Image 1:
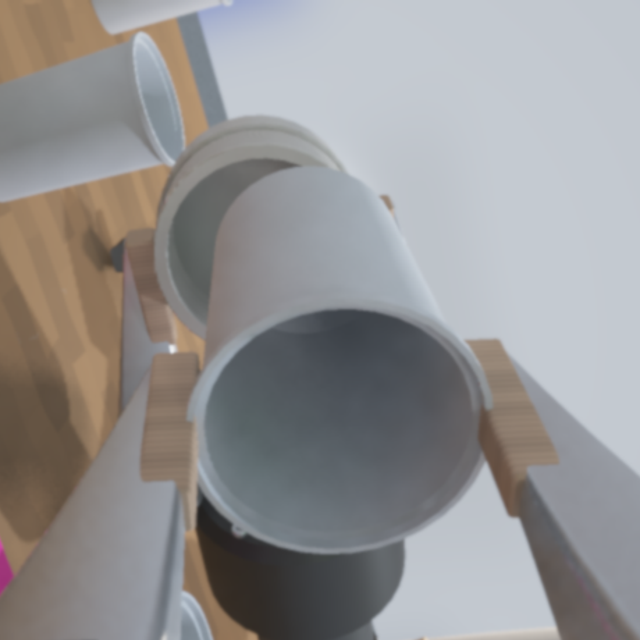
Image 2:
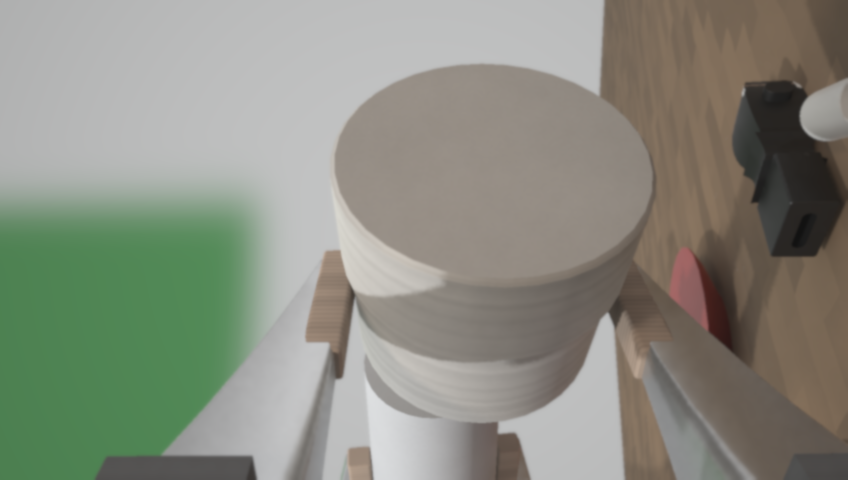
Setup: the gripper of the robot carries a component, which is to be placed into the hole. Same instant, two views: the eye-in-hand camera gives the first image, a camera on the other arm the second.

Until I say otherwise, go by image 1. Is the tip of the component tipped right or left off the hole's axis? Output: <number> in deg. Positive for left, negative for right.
0
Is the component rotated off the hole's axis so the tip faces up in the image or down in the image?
up
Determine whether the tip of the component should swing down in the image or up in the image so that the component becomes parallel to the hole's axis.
down
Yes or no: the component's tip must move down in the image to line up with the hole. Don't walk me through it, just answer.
yes
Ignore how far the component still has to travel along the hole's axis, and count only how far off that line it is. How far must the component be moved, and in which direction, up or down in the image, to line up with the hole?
8.0 mm down
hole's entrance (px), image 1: [262, 254]
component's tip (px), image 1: [306, 254]
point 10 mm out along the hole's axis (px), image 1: [263, 266]
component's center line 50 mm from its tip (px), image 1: [330, 387]
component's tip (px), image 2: [432, 359]
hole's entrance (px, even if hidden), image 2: [474, 315]
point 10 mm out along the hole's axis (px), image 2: [471, 339]
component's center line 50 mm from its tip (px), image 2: [434, 461]
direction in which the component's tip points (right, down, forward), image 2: [-0.02, -0.76, -0.65]
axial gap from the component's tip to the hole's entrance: 30.6 mm
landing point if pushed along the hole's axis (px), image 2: [434, 291]
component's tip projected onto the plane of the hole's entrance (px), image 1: [296, 221]
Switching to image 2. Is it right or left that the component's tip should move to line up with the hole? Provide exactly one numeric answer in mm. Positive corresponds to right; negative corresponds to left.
9.5
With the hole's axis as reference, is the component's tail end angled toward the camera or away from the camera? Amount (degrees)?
toward, 9°
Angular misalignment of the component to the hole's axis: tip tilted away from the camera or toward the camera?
away
